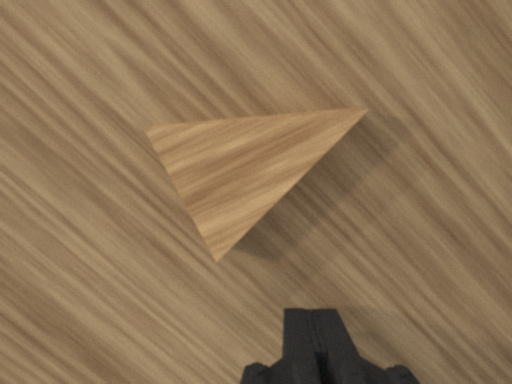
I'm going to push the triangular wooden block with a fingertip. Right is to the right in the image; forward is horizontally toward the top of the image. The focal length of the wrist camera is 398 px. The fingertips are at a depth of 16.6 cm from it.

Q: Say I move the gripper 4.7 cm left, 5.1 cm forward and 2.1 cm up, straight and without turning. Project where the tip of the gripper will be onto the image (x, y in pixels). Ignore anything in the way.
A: (182, 232)

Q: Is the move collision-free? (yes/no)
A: yes

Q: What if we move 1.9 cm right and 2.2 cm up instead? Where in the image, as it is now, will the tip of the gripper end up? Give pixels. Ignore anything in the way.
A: (369, 366)

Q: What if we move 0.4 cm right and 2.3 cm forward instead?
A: (319, 281)
